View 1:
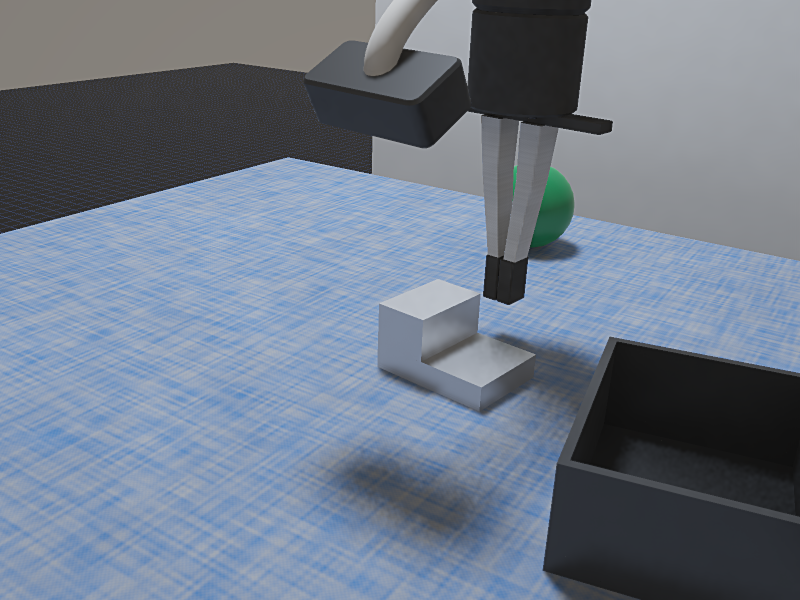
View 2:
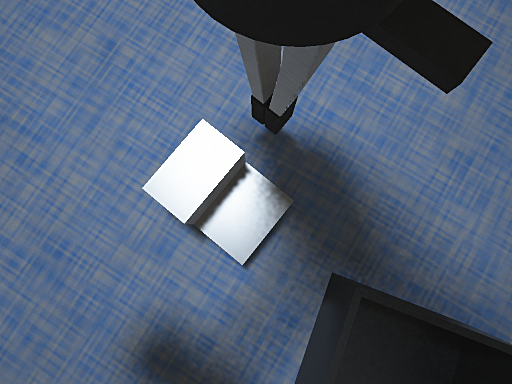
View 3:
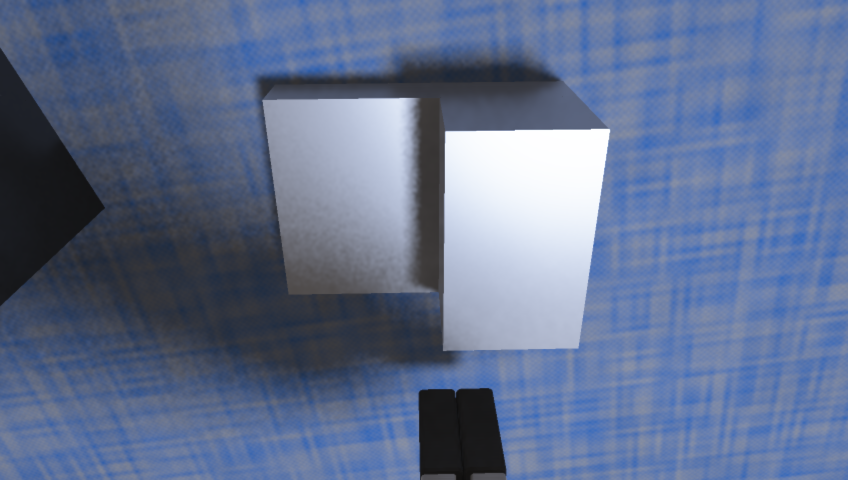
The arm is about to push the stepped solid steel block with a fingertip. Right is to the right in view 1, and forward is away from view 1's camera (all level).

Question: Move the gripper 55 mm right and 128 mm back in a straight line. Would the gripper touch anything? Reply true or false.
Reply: true
